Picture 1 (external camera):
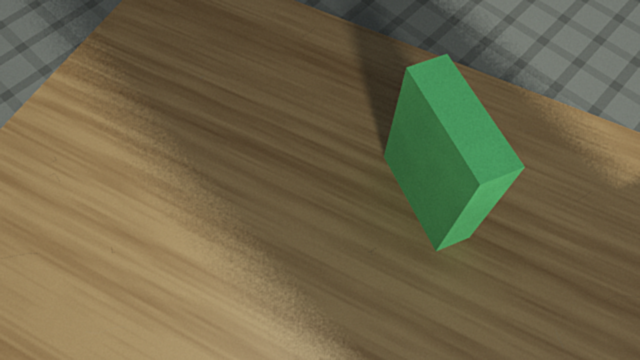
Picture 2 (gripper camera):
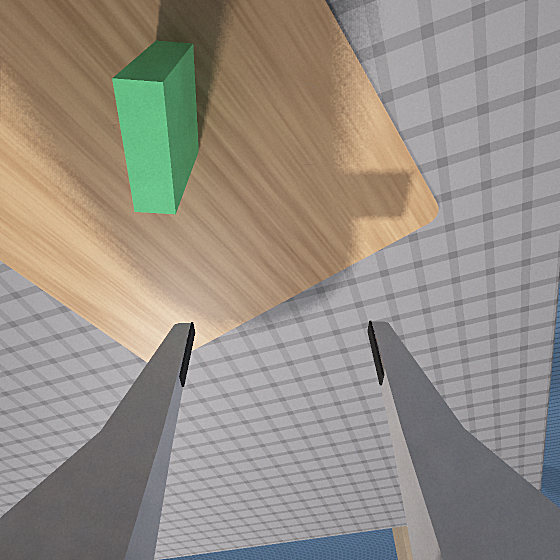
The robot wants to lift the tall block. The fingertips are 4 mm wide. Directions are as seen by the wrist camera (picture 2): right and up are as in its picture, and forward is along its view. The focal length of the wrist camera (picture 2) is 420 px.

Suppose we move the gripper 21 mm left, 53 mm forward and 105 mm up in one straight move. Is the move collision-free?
No
